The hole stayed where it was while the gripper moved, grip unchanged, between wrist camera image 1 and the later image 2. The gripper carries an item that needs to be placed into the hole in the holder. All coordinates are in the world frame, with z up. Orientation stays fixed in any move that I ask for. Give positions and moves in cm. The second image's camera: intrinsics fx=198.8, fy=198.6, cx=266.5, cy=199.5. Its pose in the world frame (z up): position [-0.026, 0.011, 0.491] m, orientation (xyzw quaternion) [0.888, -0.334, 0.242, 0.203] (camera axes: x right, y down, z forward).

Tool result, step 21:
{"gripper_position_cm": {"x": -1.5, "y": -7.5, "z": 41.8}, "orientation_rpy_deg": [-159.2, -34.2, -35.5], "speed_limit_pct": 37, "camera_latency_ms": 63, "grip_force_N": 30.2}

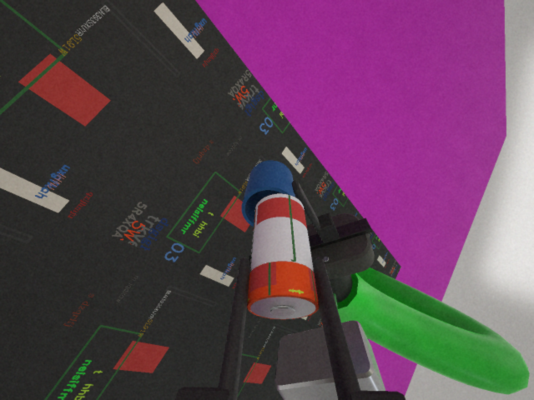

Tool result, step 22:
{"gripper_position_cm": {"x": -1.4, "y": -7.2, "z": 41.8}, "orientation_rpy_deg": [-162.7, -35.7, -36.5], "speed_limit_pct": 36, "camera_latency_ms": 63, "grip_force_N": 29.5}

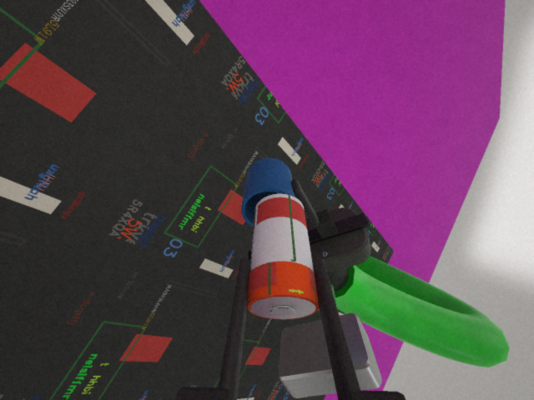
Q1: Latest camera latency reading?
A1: 63 ms
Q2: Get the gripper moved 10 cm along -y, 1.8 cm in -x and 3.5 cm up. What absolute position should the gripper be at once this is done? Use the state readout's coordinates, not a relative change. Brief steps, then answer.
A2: Now at {"x": -1.4, "y": -7.2, "z": 41.8}
Move by {"x": -1.8, "y": -10.0, "z": 3.5}
x: -1.4 - 1.8 = -3.2
y: -7.2 - 10.0 = -17.2
z: 41.8 + 3.5 = 45.3
=> {"x": -3.2, "y": -17.2, "z": 45.3}
